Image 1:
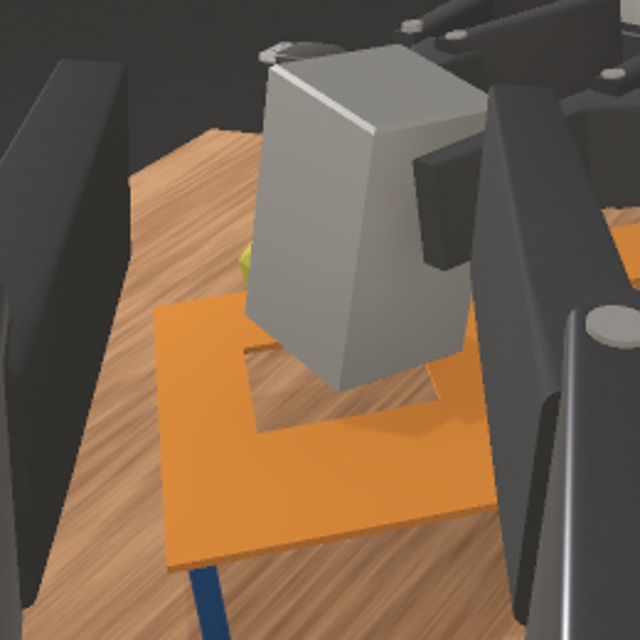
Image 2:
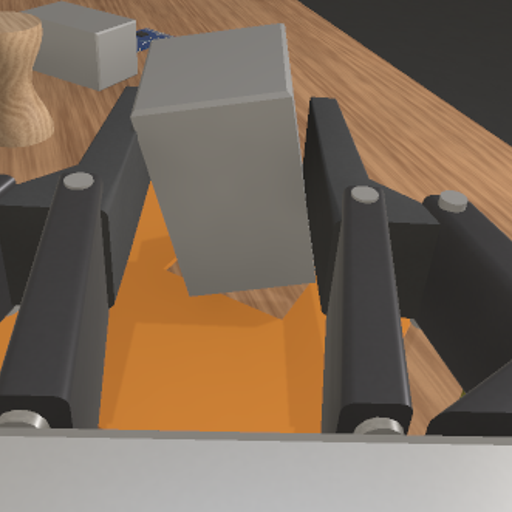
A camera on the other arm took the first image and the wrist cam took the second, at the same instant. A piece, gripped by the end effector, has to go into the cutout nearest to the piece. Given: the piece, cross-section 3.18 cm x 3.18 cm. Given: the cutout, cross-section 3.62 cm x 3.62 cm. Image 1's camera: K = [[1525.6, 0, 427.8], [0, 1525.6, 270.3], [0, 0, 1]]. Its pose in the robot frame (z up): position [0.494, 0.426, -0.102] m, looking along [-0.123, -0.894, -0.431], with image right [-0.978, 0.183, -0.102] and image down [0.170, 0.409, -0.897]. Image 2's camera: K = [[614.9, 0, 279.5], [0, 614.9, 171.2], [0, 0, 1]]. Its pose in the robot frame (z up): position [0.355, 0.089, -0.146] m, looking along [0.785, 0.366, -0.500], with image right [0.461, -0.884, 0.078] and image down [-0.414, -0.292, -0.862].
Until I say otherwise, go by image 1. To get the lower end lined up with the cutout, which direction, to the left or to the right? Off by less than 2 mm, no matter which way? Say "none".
left
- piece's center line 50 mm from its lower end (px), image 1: (384, 112)
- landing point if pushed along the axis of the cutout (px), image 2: (251, 266)
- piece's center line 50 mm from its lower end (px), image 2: (218, 87)
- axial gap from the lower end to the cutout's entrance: 6.9 mm
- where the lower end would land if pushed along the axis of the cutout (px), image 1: (356, 366)
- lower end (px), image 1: (352, 336)
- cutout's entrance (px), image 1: (337, 372)
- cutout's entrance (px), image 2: (254, 256)

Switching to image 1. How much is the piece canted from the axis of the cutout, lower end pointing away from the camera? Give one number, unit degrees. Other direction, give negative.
5

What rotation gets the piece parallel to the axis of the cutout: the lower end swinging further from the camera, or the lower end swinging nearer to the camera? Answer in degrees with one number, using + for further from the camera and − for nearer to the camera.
-5

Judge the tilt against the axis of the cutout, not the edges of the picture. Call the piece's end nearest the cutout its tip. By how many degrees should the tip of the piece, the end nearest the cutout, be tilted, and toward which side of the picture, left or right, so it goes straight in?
13° to the right

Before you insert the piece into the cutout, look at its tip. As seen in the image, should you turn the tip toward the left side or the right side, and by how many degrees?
The right side, 13 degrees
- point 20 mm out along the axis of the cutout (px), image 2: (258, 196)

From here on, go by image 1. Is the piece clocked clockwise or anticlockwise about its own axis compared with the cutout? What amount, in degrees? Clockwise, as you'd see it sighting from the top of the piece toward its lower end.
anticlockwise, 30°

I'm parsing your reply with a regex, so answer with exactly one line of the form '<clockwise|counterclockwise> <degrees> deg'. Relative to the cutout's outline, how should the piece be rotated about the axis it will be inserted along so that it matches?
clockwise 30 deg
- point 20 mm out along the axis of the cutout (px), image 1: (324, 285)
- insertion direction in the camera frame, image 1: [0.10, 0.90, 0.43]
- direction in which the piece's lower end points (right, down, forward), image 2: [0.12, 0.77, 0.62]
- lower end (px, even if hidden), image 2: (252, 246)

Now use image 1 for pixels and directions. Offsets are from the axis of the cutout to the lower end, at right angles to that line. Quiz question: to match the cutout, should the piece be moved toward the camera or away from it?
Toward it

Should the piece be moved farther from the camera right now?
No
